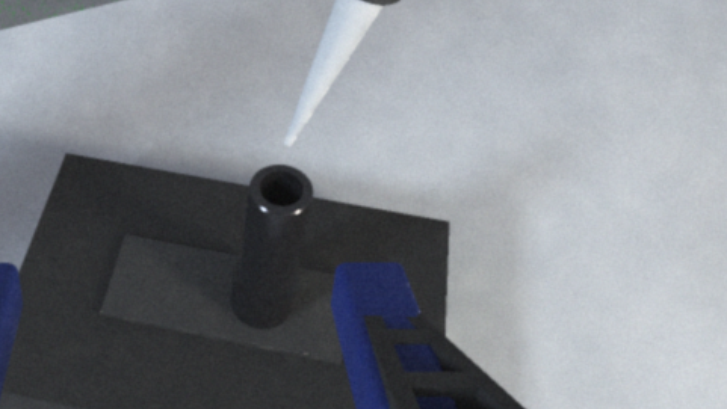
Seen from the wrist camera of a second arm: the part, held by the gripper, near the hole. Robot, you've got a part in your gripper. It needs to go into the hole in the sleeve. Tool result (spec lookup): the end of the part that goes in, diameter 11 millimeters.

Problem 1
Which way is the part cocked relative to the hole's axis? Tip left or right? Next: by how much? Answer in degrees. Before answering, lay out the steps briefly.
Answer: Tip at (287, 143)
30 mm back along its center line: (333, 52)
If it were straight, that would be at (301, 61)
The difference has a component of 29.6 px right
At about 4.26 px/mm, that's 29.6 / 4.26 = 6.9 mm
Its tail end leans asin(6.9 / 30) = 13° that way, so its tip points left
Answer: 13° left
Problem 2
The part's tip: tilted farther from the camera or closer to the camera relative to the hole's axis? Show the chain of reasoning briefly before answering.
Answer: If it were straight, the part would be seen about 40° from end-on
It's seen about 53° from end-on
Its tail end leans 53 - 40 = 13° farther from the camera, so its tip points closer to the camera
Answer: closer
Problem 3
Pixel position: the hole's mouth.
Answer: (281, 188)
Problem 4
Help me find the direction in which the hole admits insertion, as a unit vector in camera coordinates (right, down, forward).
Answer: [0.01, 0.57, 0.82]
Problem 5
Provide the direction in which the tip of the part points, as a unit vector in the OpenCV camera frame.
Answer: [-0.26, 0.67, 0.70]
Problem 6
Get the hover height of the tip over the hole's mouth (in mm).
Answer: 21.0
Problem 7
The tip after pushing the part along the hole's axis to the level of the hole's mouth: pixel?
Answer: (279, 189)
